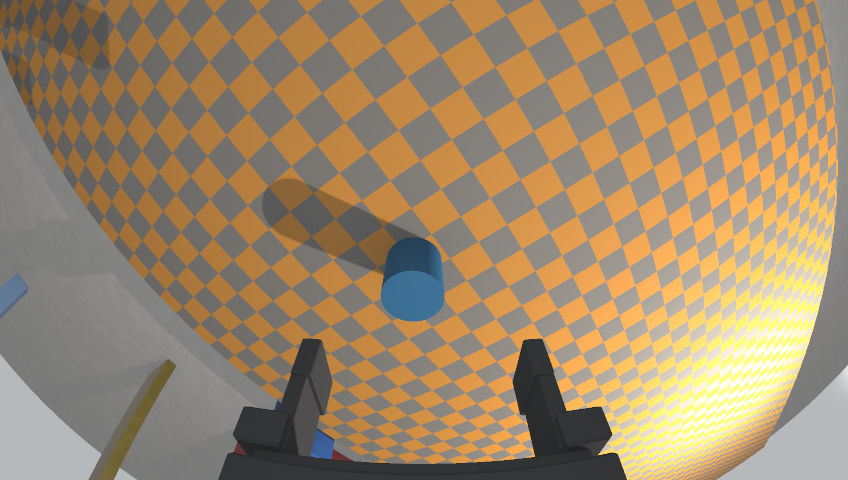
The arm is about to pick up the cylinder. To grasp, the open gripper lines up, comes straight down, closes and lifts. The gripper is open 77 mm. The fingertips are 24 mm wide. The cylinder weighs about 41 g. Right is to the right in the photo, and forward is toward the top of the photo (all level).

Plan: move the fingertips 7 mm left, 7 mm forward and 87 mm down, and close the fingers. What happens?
A finger catches its edge, and pushes it aside.

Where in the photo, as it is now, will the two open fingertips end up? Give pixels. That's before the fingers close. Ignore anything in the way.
(346, 244) and (475, 244)

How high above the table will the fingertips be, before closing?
24 mm

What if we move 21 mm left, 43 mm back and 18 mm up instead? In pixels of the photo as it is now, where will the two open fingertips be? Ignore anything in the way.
(295, 445) and (460, 453)

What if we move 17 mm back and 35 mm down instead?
(347, 335) and (498, 335)

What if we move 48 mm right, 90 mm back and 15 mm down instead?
(439, 441) and (559, 431)

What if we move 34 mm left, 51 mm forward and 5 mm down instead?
(223, 246) and (435, 247)
